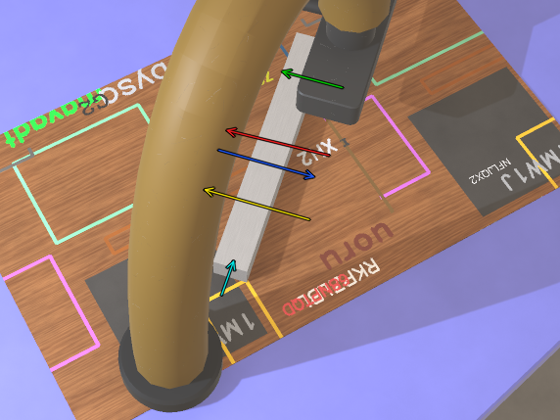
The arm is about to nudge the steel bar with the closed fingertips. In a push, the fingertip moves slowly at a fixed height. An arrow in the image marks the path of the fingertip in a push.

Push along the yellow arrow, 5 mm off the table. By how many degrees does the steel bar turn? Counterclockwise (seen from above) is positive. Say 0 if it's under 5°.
-28
